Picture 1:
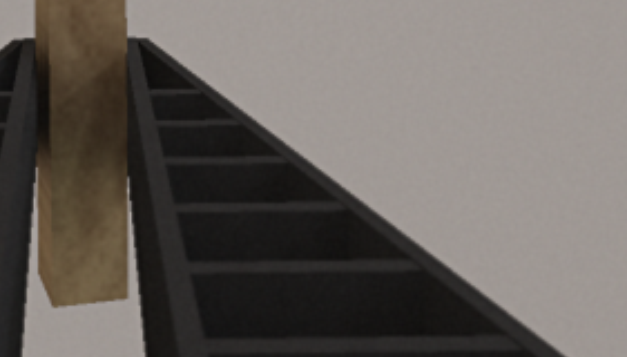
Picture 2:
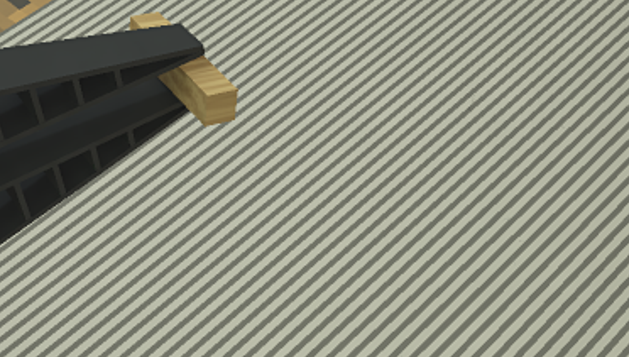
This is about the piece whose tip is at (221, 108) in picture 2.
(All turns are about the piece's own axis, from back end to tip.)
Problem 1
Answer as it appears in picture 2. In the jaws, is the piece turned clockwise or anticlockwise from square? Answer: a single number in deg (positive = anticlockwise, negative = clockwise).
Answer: -12
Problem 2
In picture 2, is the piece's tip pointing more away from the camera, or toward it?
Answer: Toward
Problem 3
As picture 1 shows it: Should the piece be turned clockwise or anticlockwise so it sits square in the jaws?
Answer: Clockwise
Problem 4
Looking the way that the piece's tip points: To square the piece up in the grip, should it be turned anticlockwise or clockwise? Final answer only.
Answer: Clockwise
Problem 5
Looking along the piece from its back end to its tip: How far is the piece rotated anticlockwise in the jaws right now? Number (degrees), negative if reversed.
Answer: +12
